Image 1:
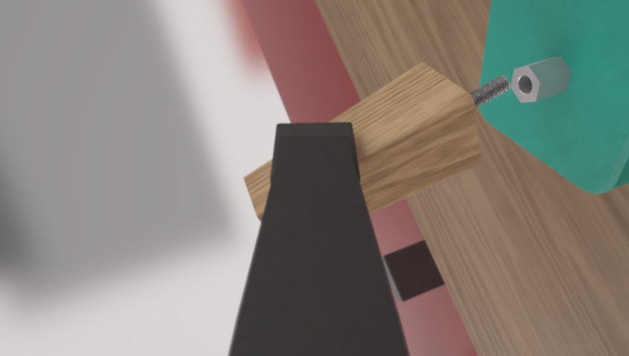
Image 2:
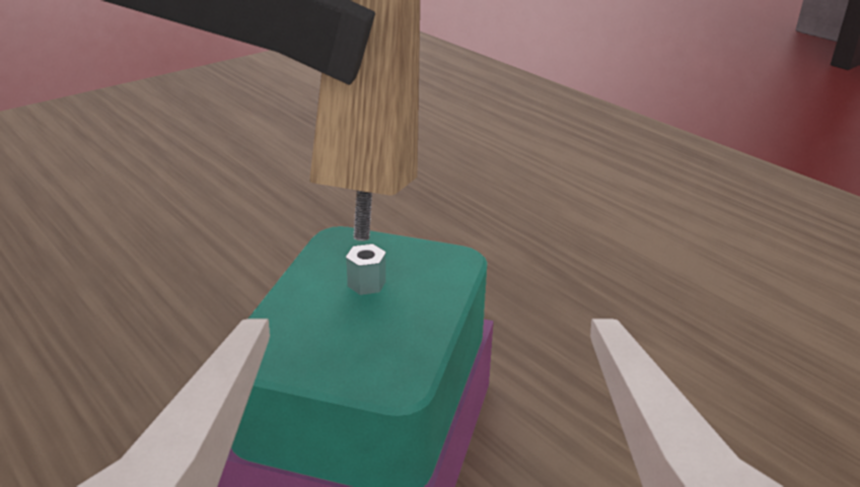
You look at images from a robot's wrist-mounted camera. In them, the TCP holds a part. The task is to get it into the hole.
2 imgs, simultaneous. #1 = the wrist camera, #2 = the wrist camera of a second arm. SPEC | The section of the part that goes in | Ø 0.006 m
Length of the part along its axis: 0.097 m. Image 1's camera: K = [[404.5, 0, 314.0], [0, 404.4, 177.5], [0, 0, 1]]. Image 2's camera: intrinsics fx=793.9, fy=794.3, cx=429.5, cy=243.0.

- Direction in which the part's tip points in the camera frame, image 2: [-0.09, 0.94, 0.33]
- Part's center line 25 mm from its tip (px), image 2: (365, 171)
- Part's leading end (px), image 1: (504, 82)
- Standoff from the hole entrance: 9.3 mm
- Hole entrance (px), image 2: (365, 254)
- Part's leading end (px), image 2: (361, 238)

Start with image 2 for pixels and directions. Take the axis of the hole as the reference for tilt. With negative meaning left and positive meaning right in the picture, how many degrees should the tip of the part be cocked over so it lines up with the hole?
5.3°

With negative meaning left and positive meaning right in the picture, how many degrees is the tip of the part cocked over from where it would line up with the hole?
-5.3°
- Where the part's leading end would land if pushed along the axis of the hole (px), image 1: (526, 75)
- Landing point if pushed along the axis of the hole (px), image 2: (362, 259)

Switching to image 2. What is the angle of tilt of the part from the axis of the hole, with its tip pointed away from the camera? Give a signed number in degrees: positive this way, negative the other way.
-12.4

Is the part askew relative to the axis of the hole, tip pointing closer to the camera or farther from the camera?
Closer

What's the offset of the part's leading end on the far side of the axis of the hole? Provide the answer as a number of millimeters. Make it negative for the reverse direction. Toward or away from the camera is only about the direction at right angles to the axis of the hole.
-3.5
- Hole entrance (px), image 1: (524, 85)
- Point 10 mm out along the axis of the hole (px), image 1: (501, 92)

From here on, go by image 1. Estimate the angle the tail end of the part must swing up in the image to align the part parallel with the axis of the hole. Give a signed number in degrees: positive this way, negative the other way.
10.4

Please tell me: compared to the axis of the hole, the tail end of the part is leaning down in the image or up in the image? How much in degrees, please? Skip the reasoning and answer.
10.4° down
